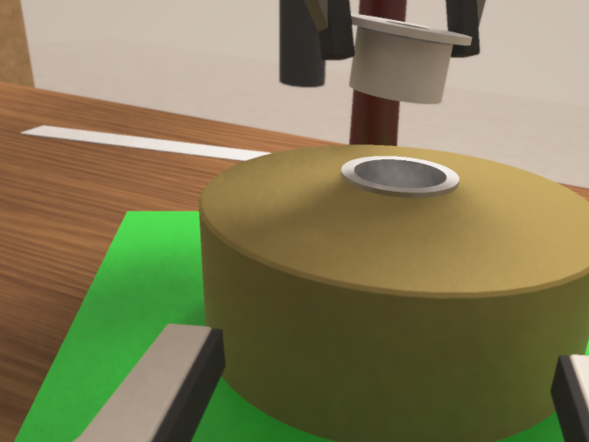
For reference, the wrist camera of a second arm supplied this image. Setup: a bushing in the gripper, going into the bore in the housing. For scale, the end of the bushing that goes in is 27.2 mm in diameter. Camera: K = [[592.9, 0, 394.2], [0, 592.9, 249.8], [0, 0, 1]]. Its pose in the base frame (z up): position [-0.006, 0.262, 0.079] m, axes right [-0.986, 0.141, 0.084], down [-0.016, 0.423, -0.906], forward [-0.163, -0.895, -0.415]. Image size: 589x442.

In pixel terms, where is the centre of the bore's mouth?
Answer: (400, 172)
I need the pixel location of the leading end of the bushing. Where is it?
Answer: (395, 93)
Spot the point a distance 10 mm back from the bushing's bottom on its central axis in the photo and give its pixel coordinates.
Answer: (401, 57)
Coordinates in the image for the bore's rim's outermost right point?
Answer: (446, 176)
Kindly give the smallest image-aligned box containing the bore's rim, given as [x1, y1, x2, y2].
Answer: [353, 159, 446, 187]
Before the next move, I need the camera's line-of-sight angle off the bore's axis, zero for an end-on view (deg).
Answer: 73
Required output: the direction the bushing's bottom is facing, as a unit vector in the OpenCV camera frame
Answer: [-0.17, 0.91, 0.39]
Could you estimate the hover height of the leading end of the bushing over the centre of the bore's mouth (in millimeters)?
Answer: 22.7
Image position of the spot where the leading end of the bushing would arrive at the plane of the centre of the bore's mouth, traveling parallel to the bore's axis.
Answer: (389, 168)
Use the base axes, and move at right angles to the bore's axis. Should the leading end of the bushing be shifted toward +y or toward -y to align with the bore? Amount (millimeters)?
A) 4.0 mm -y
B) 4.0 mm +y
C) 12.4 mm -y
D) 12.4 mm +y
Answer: B
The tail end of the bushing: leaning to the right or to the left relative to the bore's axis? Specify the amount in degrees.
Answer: 5° right
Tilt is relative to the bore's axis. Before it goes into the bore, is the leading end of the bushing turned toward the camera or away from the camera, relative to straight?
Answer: toward
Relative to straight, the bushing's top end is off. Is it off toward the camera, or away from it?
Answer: away
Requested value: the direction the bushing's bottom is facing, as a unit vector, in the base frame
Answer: [0.09, 0.01, -1.00]
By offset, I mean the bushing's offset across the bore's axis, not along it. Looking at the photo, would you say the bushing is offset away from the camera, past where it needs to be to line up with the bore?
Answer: Yes
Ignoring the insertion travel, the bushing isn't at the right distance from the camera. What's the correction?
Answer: Bring it closer to the camera.
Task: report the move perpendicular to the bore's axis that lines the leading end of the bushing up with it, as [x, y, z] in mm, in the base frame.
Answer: [-2.9, 4.0, 0.0]
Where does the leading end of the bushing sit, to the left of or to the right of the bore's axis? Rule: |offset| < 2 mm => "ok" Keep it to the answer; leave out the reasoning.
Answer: Left
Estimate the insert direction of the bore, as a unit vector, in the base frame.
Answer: [0.00, 0.00, -1.00]
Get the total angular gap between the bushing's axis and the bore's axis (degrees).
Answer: 5
